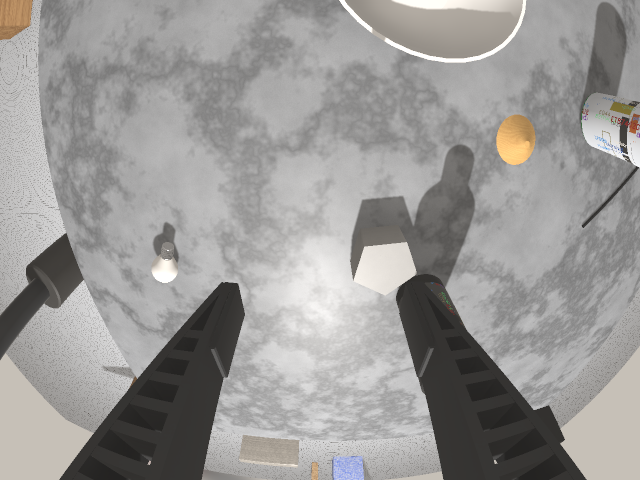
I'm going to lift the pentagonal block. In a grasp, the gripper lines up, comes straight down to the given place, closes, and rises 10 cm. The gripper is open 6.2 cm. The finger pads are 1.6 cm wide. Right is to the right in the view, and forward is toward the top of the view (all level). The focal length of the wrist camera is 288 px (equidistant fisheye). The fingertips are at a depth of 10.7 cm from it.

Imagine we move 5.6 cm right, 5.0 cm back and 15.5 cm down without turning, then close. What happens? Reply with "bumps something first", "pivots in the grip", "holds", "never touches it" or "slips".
holds

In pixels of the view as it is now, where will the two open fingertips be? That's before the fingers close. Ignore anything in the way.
(348, 229) and (412, 229)

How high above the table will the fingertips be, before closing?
1.0 cm
